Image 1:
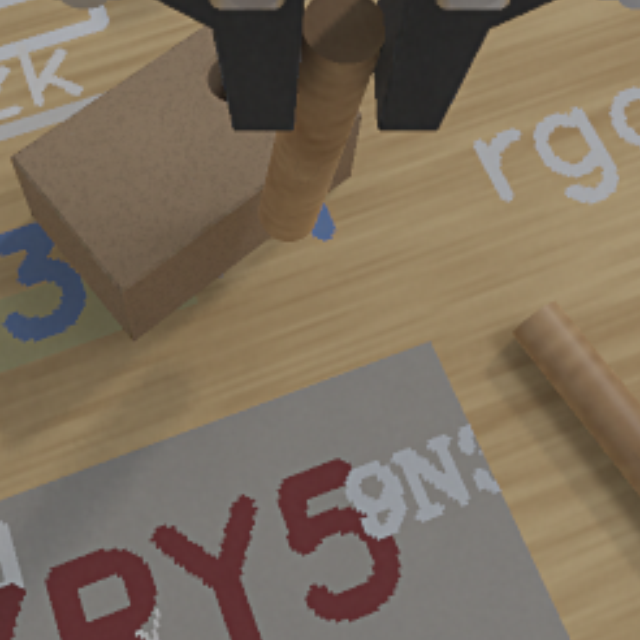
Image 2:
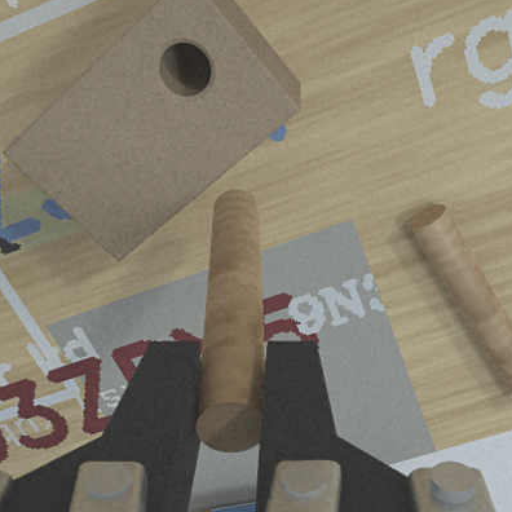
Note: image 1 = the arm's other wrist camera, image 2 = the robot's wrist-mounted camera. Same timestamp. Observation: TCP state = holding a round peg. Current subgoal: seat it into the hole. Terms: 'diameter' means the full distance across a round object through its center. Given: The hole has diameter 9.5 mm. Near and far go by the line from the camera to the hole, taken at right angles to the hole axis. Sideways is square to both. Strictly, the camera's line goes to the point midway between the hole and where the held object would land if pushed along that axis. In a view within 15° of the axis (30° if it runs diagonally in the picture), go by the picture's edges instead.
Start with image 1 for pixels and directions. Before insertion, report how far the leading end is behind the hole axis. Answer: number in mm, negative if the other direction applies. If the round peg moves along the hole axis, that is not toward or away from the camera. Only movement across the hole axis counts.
-26.0
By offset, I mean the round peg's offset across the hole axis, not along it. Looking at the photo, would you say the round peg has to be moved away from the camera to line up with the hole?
Yes
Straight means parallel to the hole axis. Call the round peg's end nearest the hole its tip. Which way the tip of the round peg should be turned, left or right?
It should be turned to the right.
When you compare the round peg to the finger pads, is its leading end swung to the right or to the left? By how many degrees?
3 degrees left
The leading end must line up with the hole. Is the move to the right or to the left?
Left
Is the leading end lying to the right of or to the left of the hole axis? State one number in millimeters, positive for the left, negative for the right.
-9.3
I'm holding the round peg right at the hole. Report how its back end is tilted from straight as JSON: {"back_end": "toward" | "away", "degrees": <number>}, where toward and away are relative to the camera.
{"back_end": "toward", "degrees": 5}
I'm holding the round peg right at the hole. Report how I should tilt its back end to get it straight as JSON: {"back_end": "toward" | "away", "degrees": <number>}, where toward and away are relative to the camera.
{"back_end": "away", "degrees": 5}
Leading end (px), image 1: (287, 214)
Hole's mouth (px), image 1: (235, 76)
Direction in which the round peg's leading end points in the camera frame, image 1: [-0.06, 0.39, 0.92]
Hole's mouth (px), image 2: (184, 71)
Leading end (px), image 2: (236, 210)
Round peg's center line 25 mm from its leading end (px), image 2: (235, 277)
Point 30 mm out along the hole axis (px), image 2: (156, 113)
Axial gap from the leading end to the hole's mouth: 1.7 mm
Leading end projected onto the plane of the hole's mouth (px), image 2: (237, 207)
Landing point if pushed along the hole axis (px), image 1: (287, 218)
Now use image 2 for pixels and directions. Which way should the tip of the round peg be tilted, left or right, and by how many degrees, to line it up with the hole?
Right, 5 degrees
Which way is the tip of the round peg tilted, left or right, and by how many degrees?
Left, 5 degrees
